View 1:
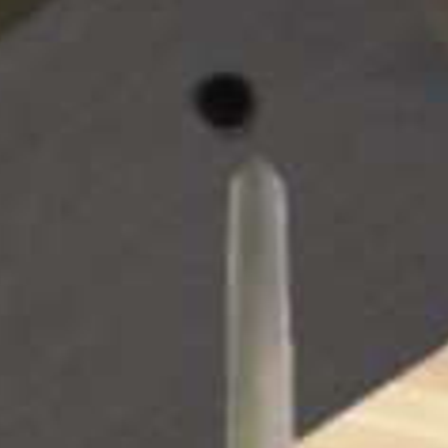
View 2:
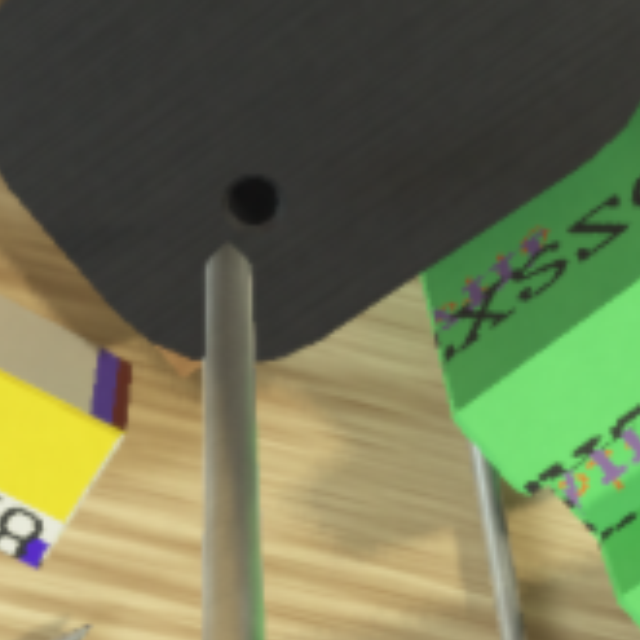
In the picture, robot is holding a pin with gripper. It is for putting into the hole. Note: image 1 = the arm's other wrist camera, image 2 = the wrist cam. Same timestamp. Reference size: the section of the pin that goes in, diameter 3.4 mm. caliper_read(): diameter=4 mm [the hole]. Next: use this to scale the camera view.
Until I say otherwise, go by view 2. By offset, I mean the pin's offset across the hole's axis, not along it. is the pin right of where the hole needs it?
no
